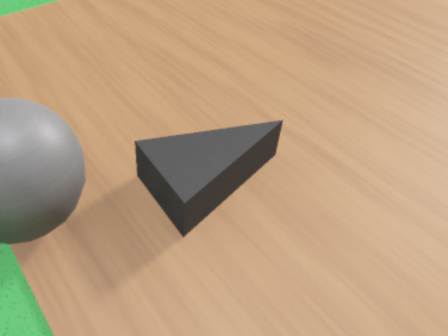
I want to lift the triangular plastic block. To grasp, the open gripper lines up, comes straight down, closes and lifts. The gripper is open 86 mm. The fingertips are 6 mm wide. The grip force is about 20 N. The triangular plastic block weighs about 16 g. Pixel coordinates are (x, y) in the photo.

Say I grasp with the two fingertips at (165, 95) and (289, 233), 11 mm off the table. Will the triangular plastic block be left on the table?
No.
